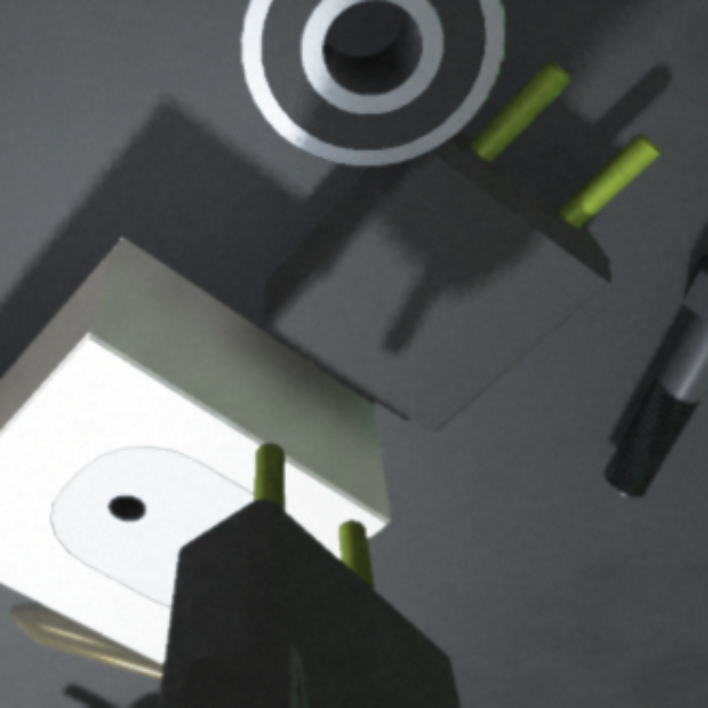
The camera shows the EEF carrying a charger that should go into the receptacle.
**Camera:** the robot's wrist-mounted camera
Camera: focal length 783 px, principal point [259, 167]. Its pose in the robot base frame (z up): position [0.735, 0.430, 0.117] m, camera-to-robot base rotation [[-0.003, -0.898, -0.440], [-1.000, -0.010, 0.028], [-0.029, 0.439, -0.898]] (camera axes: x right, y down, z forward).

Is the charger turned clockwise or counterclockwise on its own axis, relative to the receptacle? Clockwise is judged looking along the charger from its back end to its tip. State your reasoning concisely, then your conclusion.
Across its tip, its midline runs from [300, 497] to [322, 483]
Matched to the receptacle, that would run from [302, 499] to [320, 482]
So it's rolled about 10° clockwise
Answer: clockwise
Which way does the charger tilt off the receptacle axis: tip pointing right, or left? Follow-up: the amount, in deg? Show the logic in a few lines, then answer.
Tip at [311, 490]
30 mm back along its center line: [324, 697]
If it were straight, that would be at [319, 706]
The difference has a component of 3.2 px right
At about 8.91 px/mm, that's 3.2 / 8.91 = 0.4 mm
Its back end leans asin(0.4 / 30) = 1° that way, so its tip points left
Answer: left, 1°
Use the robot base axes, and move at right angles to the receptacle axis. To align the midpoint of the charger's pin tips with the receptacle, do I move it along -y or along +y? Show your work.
Move right ≈ -21.0 mm, along [-0.06, -1.00, 0.00]
Move farther from the camera ≈ 20.1 mm, along [-1.00, 0.06, 0.00]
y: -21.0 × -1.0 + 20.1 × 0.06 = 22.2 mm
Answer: +y
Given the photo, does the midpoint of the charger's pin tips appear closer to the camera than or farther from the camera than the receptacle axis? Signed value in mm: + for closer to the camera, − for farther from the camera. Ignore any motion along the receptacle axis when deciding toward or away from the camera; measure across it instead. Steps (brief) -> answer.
Tip at [311, 490], receptacle at [174, 534]
Gap along the axis ≈ 7.0 mm
Pushed straight in, it lands at [310, 454]
Its miss has a component of 89.1 px closer to the camera
Scale that way ≈ 4.43 px/mm
Offset = 89.1 / 4.43 = 20.1 mm
Answer: 20.1
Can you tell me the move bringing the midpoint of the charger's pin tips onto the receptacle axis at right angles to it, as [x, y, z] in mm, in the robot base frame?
[-18.8, 22.1, 0.0]
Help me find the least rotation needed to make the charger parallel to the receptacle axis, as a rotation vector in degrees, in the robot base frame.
[-1, -3, 0]
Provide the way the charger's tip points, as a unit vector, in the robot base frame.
[-0.05, 0.02, -1.00]
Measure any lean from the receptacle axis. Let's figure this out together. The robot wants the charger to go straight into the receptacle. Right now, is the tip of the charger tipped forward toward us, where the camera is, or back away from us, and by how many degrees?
Back away from us, 3 degrees.
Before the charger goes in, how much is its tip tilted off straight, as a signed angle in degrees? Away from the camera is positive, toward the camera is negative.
+3°
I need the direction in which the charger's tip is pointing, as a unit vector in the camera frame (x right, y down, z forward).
[0.01, -0.39, 0.92]
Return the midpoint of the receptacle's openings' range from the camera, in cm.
14.5 cm
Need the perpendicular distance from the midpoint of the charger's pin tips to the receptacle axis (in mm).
29.0 mm
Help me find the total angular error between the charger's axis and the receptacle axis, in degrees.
3°
